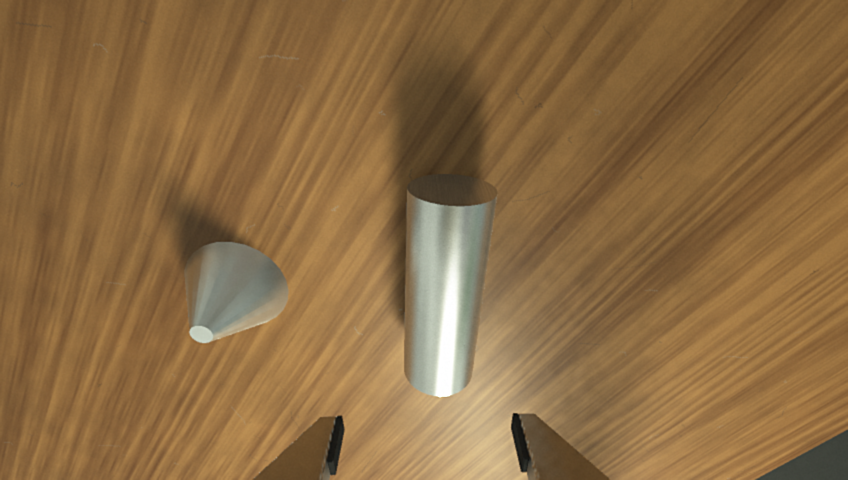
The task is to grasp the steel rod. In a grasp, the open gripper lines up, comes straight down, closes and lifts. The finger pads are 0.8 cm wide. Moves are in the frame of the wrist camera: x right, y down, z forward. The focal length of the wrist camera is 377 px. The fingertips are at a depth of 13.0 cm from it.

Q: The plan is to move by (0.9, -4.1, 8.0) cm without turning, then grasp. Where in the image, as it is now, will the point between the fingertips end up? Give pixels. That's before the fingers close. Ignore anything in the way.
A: (442, 279)

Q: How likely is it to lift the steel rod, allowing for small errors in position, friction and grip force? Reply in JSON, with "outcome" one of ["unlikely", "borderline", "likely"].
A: {"outcome": "likely"}

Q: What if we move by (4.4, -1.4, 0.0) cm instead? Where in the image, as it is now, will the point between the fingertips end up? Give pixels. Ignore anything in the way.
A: (553, 380)

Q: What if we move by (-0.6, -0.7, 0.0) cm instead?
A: (409, 400)
